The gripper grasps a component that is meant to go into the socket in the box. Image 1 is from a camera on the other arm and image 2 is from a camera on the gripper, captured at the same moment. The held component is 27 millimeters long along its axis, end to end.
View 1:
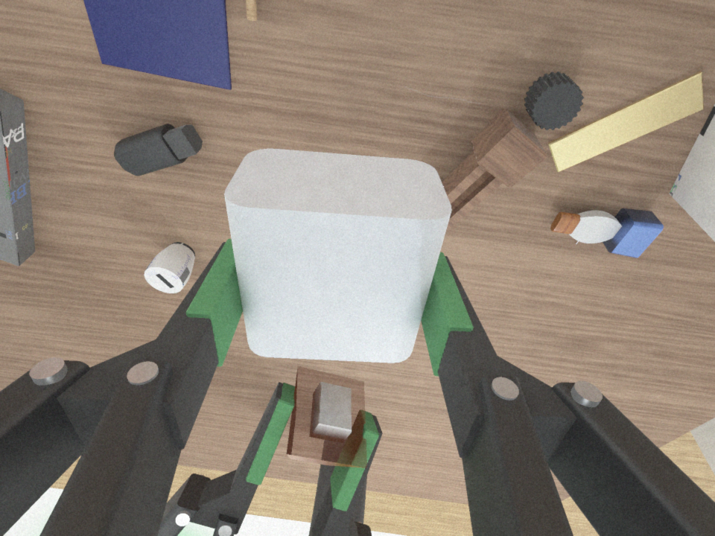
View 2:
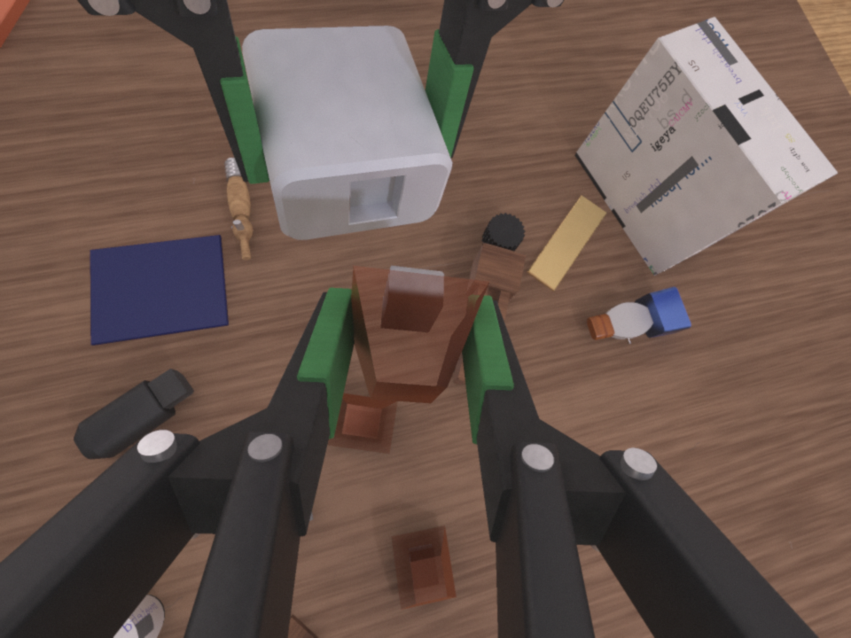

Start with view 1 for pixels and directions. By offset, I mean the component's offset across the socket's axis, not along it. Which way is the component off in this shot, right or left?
It's off to the right.
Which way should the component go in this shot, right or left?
It should go left.
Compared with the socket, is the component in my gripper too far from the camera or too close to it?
It's too close to the camera.
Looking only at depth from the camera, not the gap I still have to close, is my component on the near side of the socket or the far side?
It's on the near side.
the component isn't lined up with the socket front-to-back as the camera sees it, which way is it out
forward, toward the camera
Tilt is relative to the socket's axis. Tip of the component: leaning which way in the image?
Right
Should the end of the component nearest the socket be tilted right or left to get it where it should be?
left
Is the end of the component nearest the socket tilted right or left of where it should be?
right
